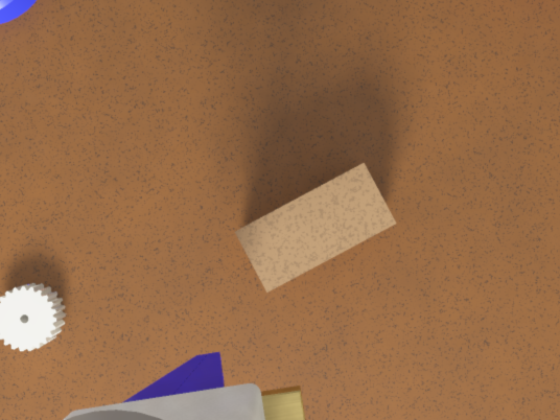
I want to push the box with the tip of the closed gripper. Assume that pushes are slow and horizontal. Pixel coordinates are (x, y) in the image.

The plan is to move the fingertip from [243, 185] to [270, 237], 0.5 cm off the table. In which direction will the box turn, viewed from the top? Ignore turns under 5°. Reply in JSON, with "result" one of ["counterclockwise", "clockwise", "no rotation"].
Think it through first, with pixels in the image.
In the image, it goes mostly down.
The center of mass is at [314, 225].
The push's line passes left of the center of mass.
Pushing down, left of the center of mass, turns it counterclockwise.
Answer: {"result": "counterclockwise"}
